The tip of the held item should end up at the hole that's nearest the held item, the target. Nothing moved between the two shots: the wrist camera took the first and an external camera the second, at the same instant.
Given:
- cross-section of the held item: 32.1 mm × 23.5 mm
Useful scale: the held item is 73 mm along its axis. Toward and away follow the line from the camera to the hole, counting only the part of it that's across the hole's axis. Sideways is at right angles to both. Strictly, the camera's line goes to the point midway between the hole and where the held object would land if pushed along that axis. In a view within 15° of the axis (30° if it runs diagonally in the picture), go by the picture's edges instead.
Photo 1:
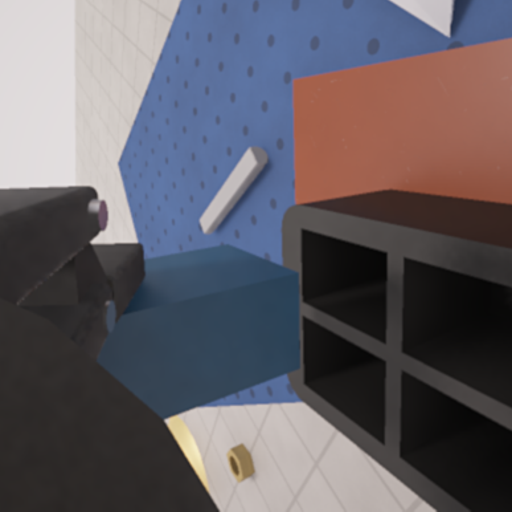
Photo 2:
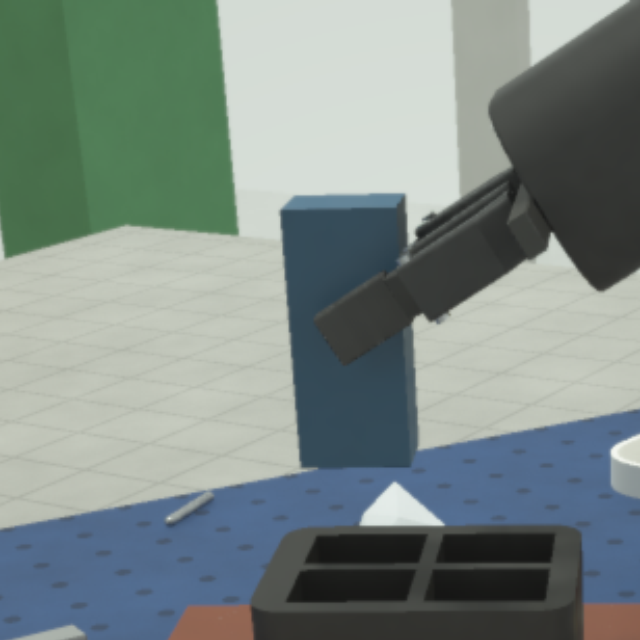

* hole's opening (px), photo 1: (339, 280)

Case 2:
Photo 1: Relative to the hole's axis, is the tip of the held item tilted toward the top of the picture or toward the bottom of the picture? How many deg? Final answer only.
down, 1°
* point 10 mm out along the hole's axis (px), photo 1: (313, 287)
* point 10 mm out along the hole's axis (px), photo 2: (364, 517)
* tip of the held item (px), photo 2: (360, 456)
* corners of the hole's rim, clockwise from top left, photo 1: (300, 227), (387, 252), (386, 344), (302, 301)
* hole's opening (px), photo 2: (366, 548)

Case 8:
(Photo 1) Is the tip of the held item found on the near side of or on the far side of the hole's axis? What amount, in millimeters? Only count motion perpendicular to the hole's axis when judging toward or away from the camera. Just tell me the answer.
near side, 0.5 mm
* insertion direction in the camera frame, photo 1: [0.87, -0.12, 0.47]
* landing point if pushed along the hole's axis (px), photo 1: (338, 276)
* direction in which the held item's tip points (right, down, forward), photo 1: [0.87, -0.10, 0.48]

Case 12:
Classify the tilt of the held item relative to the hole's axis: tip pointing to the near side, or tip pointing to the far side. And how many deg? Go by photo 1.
far side, 1°

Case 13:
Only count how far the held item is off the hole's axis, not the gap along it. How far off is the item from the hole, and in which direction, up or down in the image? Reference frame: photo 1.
1.0 mm up

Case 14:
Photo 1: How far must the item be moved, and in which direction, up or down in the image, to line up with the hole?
1.0 mm down
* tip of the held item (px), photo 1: (260, 299)
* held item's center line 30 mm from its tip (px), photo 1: (154, 327)
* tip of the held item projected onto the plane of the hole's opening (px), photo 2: (367, 547)
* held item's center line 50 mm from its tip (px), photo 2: (349, 284)
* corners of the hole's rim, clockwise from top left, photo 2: (317, 534), (428, 533), (418, 563), (303, 564)

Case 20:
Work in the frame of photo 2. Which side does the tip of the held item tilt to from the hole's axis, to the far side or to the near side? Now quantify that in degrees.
near side, 1°
